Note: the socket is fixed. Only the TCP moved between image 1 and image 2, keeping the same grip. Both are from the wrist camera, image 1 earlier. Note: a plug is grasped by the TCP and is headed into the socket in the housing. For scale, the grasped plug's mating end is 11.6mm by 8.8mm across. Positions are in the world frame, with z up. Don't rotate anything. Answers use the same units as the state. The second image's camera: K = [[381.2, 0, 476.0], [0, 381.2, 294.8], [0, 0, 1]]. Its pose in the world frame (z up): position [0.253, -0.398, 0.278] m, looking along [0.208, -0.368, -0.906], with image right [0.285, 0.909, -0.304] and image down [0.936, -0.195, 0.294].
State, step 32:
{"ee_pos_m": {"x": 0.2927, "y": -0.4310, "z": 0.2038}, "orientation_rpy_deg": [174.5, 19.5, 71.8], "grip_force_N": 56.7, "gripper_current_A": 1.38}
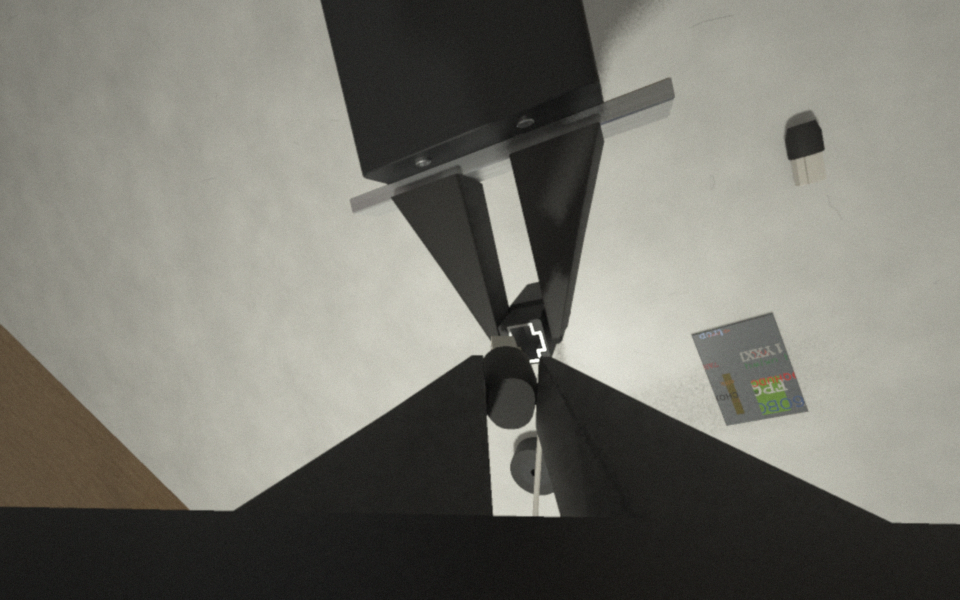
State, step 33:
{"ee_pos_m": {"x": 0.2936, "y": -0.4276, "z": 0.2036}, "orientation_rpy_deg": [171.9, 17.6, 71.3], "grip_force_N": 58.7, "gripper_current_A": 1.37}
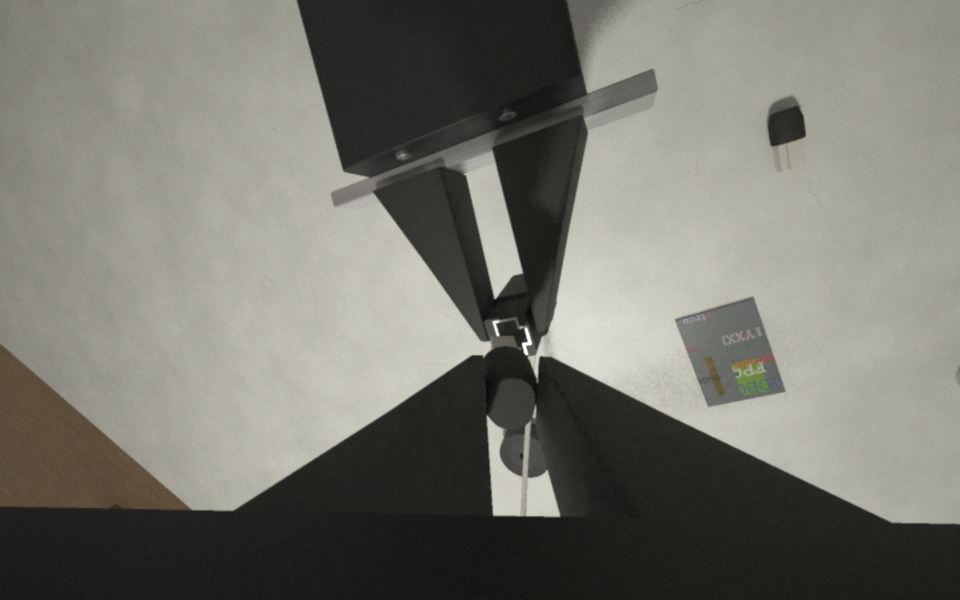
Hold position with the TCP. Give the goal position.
{"x": 0.2936, "y": -0.4276, "z": 0.2036}
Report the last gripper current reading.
1.37 A
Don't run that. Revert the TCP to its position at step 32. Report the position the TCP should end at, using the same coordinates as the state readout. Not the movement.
{"x": 0.2927, "y": -0.4310, "z": 0.2038}
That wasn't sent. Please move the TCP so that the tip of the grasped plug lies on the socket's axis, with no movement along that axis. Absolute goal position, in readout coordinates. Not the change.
{"x": 0.2936, "y": -0.4276, "z": 0.2036}
